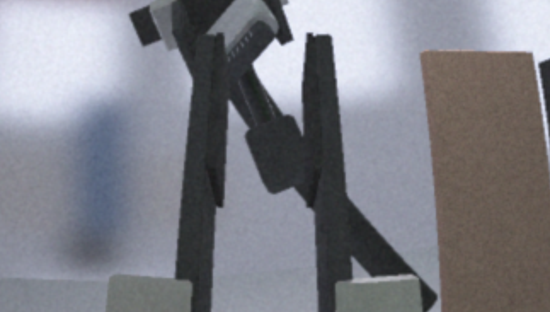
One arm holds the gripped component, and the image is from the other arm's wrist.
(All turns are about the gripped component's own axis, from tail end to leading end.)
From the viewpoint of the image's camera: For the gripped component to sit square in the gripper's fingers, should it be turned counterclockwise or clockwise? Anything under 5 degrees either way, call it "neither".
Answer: Clockwise
